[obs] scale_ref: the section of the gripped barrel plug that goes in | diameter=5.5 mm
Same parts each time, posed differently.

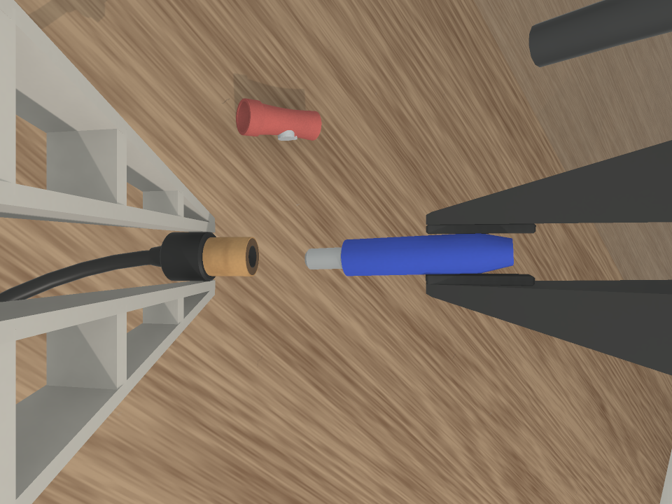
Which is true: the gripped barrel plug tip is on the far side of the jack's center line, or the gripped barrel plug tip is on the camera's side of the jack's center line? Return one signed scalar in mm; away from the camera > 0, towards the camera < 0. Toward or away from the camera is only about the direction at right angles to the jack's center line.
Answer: -1.3

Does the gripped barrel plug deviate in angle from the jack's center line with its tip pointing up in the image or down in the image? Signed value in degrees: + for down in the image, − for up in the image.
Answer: 2.1

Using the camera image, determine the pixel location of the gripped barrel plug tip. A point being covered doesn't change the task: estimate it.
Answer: (307, 259)

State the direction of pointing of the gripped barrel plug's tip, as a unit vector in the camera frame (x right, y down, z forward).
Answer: [-0.93, 0.04, 0.36]

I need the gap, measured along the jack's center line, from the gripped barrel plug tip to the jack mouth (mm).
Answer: 15.8

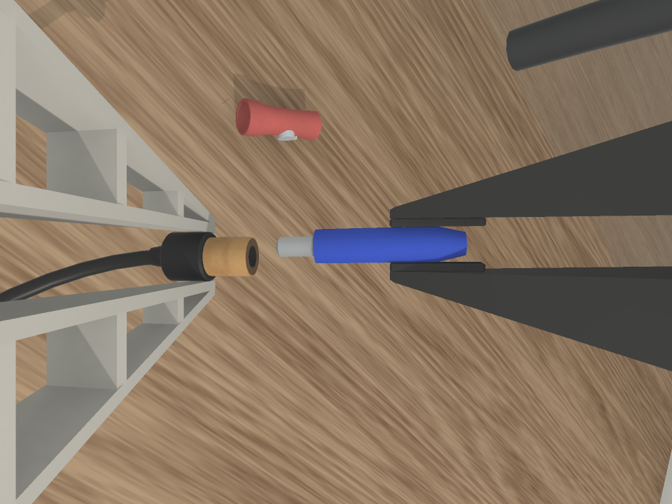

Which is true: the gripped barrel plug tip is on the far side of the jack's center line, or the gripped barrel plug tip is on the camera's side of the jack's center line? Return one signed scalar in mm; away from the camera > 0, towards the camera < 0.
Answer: 2.9

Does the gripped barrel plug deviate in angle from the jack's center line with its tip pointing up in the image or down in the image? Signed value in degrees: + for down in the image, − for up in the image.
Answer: 0.9

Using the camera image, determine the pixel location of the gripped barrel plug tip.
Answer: (277, 246)

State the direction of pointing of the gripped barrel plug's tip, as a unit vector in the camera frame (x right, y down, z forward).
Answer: [-0.98, 0.01, 0.18]

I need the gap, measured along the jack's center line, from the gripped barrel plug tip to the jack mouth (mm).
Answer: 6.4
